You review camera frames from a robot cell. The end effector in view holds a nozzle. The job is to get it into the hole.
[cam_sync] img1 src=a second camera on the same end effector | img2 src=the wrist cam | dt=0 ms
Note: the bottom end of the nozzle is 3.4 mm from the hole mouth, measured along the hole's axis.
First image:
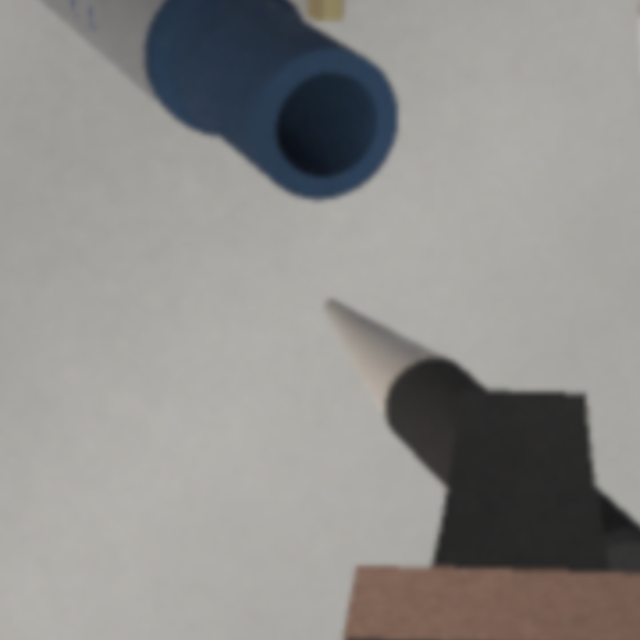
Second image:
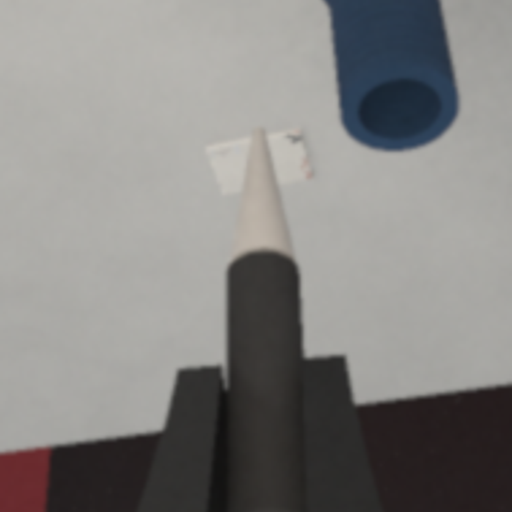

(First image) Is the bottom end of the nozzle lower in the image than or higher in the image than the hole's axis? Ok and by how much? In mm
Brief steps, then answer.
Leading end at (330, 306), hole at (327, 125)
Gap along the axis ≈ 3.4 mm
Pushed straight in, it lands at (321, 298)
Its miss has a component of 170.1 px toward the bottom of the picture
Scale that way ≈ 6.8 px/mm
Offset = 170.1 / 6.8 = 25.0 mm
Final answer: Lower, 25.0 mm

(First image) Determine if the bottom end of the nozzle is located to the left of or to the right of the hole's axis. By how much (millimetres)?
Left, 2.1 mm
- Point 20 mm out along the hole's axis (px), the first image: (386, 168)
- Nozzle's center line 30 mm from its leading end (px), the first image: (421, 393)
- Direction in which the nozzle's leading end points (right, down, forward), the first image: [-0.47, -0.34, 0.81]
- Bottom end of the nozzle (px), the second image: (258, 131)
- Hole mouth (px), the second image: (399, 109)
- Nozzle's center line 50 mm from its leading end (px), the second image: (265, 367)
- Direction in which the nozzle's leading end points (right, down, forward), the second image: [-0.03, -0.75, 0.66]
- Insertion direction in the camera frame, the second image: [-0.04, -0.75, 0.66]
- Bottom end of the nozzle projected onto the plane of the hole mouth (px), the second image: (258, 118)

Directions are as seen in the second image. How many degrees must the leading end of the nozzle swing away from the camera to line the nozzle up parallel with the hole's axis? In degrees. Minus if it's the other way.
0
